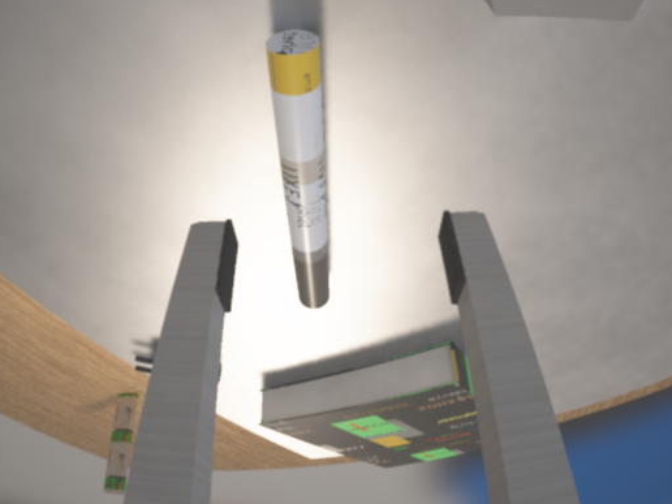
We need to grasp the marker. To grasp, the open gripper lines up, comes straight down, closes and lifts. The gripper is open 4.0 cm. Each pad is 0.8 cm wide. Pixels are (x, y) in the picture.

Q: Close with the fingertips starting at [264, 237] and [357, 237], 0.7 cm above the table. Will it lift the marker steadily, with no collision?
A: Yes.
